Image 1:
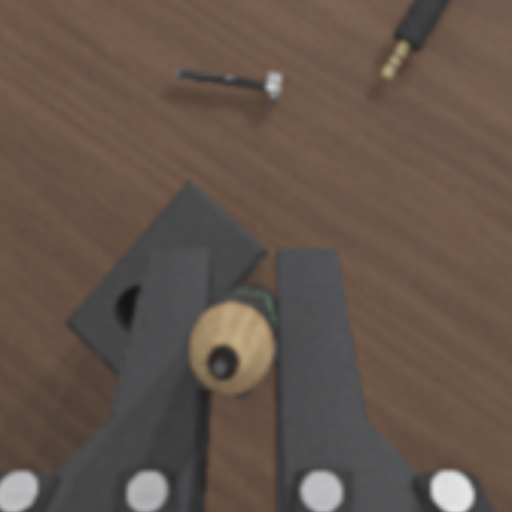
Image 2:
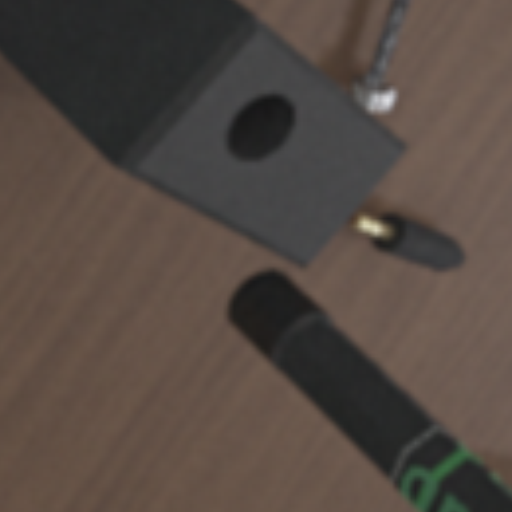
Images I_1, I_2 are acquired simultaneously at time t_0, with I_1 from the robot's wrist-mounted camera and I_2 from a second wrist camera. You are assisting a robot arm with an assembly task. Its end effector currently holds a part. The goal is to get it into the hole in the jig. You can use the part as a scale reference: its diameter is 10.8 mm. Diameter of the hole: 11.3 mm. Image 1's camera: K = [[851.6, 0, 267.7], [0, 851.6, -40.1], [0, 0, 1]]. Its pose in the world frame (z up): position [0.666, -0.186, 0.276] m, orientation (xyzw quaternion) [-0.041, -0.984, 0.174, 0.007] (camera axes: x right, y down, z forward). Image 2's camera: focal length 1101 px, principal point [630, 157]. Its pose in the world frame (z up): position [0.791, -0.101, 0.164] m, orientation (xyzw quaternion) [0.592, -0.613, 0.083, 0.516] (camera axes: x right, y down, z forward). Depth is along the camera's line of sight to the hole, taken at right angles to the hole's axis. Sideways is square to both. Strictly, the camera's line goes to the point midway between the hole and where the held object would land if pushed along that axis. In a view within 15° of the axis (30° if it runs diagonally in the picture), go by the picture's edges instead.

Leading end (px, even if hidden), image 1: [254, 307]
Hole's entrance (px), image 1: [137, 309]
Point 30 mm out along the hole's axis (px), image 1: [117, 315]
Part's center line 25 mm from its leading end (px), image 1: [251, 312]
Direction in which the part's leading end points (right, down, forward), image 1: [0.01, 0.34, 0.94]
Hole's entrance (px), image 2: [261, 128]
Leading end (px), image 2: [254, 294]
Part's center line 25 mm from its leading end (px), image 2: [355, 392]
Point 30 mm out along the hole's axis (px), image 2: [395, 243]
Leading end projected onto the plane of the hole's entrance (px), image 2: [241, 282]
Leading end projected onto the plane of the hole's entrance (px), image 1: [254, 306]
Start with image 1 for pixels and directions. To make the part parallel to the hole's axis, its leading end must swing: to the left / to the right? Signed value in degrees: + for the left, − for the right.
0
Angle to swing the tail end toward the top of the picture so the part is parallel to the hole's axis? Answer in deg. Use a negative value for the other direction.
0
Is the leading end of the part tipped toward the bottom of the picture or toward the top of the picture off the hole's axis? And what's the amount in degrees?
0°
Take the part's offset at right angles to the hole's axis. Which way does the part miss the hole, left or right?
right
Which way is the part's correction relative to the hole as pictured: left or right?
Left
